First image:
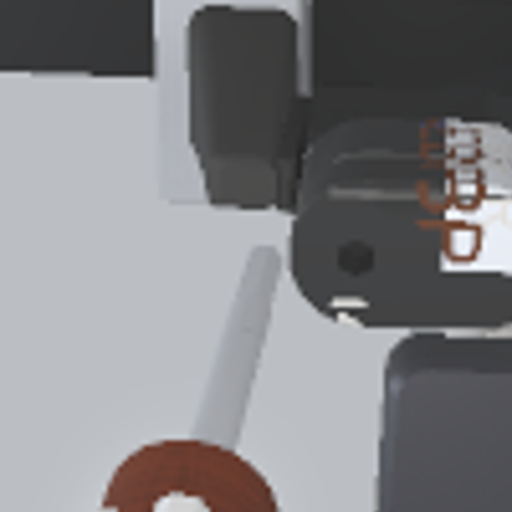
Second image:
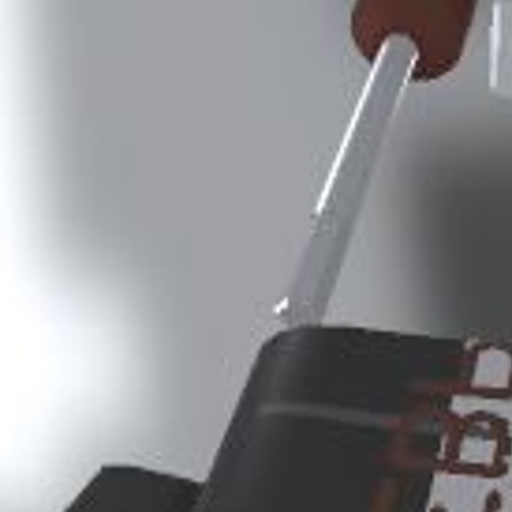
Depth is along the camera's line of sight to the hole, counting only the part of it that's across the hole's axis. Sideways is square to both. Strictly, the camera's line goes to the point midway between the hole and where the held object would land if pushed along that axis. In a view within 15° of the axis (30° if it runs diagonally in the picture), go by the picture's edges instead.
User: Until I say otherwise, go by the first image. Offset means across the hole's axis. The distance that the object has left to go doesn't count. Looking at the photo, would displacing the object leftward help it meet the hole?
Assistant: No
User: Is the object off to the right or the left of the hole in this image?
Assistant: The left
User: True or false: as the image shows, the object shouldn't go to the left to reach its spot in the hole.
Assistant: True
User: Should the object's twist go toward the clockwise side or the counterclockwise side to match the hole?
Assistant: counterclockwise
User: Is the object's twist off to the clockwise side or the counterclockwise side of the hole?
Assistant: clockwise
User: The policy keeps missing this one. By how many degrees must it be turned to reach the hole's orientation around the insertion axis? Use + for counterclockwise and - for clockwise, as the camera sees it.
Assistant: 16°
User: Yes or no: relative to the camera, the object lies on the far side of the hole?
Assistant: No
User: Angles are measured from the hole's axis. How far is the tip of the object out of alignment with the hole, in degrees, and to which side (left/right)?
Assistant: 2 degrees, right
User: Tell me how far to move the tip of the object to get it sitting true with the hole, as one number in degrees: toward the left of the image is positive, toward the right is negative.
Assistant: 2°
